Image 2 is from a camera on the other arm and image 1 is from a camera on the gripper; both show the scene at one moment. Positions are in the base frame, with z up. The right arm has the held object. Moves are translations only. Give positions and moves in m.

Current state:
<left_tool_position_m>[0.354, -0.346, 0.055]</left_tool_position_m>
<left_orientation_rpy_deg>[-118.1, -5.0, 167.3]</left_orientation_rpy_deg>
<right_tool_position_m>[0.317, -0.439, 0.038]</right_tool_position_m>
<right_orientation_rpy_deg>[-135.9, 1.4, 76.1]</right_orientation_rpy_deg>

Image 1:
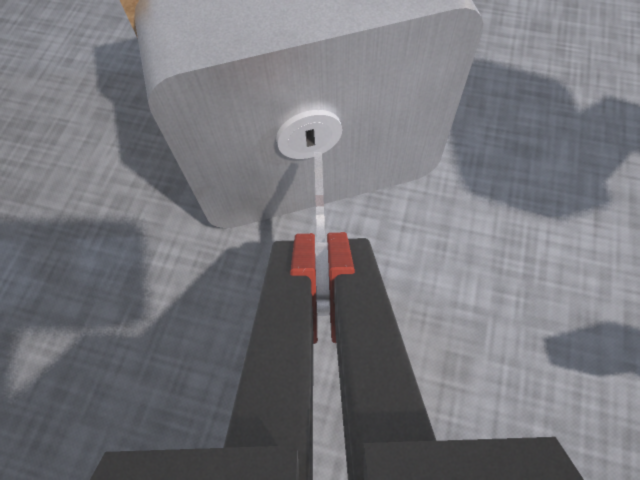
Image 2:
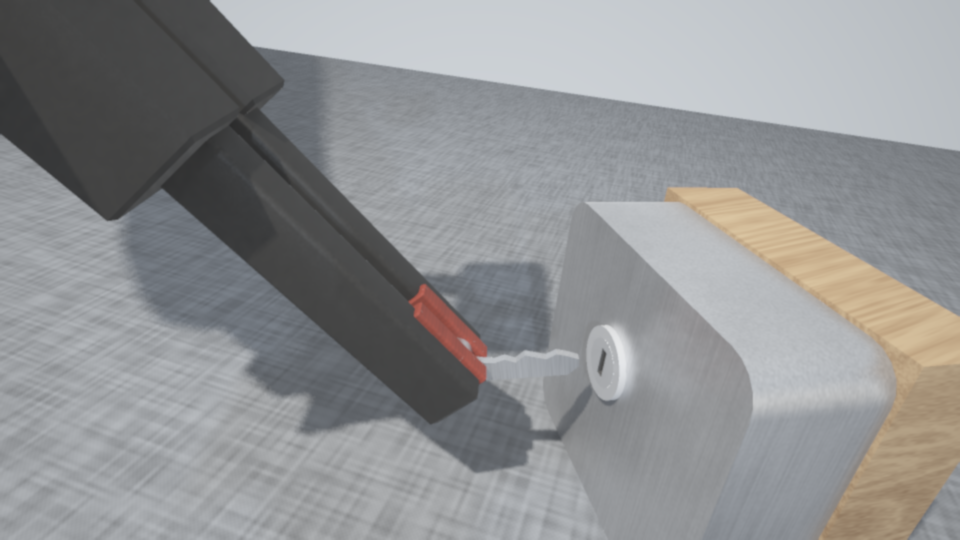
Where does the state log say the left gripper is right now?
[0.354, -0.346, 0.055]
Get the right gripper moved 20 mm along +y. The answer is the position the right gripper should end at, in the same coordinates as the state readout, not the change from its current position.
[0.317, -0.419, 0.038]
